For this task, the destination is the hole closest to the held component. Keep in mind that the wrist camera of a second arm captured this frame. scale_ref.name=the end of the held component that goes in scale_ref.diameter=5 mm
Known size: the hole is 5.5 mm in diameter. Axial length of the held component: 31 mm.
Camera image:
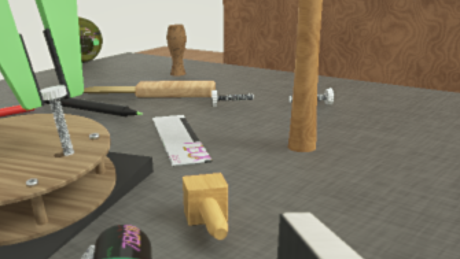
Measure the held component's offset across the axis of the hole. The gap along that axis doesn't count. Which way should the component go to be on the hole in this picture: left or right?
left
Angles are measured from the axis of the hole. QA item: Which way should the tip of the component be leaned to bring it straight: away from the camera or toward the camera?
The tip should be leaned 7.8° away from the camera.
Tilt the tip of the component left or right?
Left
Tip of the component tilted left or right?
Right
